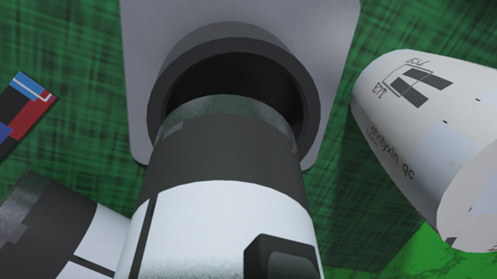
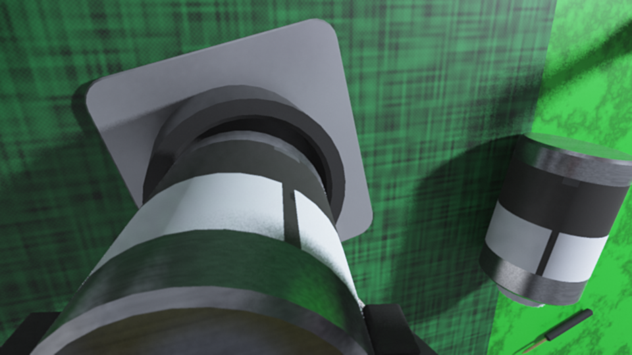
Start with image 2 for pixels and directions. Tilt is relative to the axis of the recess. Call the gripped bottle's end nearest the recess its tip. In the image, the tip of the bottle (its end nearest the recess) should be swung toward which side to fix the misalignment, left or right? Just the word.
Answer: left
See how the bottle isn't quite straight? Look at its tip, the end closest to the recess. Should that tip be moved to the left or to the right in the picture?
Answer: Left
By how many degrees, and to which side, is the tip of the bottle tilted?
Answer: 11.2° to the right
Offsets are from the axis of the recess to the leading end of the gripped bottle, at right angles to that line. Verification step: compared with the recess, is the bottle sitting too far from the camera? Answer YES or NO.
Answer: NO
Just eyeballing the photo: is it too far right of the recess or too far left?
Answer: It's too far left.
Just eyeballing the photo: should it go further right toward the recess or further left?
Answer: It should go further right.
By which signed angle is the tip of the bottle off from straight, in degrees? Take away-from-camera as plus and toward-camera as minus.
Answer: +3.8°
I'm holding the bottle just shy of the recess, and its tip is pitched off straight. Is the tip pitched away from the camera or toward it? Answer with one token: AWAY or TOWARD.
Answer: AWAY
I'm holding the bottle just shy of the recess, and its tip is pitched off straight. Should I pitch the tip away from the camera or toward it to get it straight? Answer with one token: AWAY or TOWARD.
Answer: TOWARD
